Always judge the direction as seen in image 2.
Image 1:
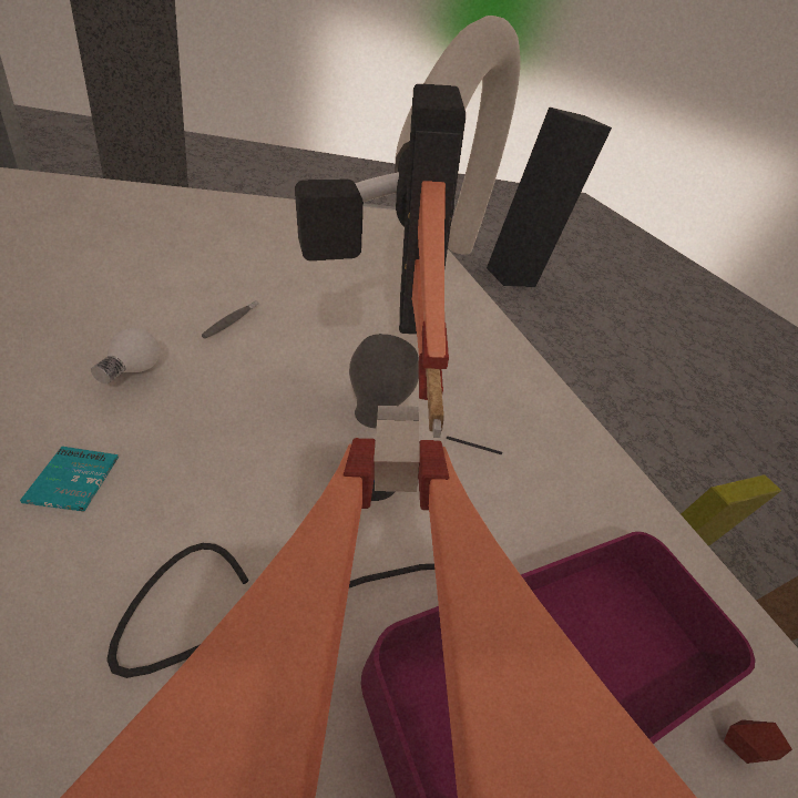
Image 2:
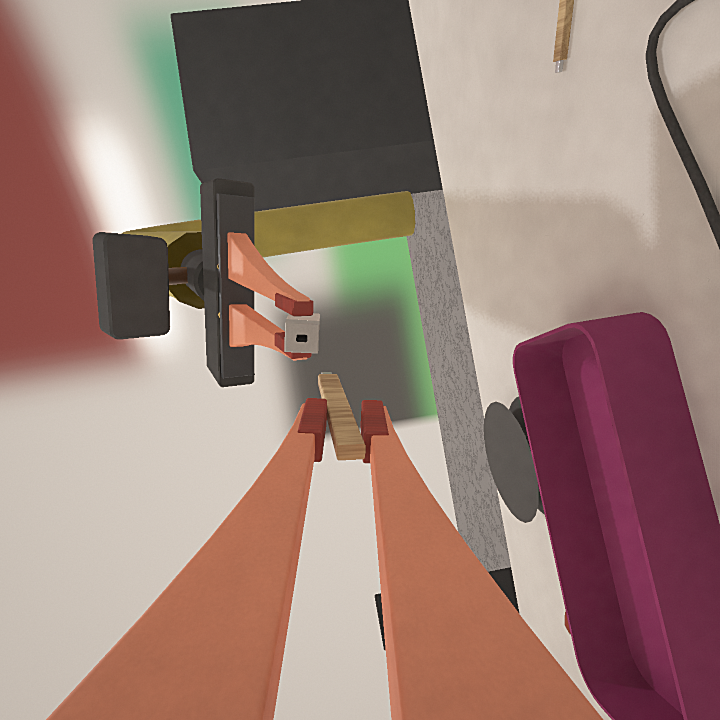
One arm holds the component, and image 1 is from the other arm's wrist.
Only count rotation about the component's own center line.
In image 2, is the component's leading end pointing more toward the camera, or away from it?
Away
